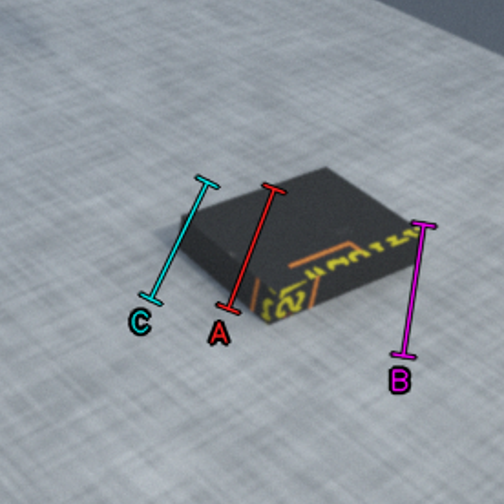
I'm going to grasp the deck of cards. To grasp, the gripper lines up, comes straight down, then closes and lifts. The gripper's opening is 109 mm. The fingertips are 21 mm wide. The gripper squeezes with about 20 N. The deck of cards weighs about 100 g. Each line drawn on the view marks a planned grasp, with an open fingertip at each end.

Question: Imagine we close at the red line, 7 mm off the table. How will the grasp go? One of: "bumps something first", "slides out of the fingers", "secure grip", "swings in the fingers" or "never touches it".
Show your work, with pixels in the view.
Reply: Open fingertips: (228, 308) and (274, 188)
Way in: clear.
The fingers overlap it by 12 mm from their tips.
They meet a corner or a slope.
That's too steep for friction to hold.
Answer: slides out of the fingers
